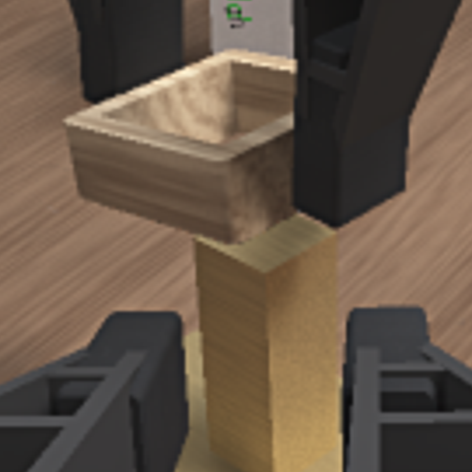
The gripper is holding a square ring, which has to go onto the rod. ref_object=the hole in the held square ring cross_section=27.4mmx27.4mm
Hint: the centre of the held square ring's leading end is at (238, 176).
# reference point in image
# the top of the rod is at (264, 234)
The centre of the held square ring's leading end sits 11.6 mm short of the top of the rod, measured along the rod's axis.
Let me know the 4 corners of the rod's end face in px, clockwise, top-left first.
(193, 237), (264, 199), (336, 232), (265, 273)

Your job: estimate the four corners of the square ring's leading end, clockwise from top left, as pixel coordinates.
(74, 197), (240, 119), (404, 156), (234, 248)

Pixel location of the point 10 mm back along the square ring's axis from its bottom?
(229, 115)

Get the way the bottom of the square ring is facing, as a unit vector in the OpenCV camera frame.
[0.11, 0.88, 0.46]

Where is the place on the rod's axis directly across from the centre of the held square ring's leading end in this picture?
(262, 169)

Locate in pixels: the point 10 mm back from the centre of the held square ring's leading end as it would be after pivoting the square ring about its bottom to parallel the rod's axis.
(235, 117)

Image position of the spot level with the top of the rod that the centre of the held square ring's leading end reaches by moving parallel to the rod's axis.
(241, 241)

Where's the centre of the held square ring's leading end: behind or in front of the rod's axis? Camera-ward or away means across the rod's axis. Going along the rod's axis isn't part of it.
in front

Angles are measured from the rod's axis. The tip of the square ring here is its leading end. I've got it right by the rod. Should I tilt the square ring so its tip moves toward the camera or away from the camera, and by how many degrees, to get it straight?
Tip away from the camera, 6°

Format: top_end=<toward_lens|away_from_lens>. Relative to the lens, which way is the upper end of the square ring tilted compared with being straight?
top_end=away_from_lens

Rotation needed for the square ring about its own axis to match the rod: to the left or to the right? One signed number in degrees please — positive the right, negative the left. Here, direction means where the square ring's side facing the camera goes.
0

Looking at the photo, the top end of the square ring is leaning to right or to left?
left

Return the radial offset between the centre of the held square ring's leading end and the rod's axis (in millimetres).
4.2
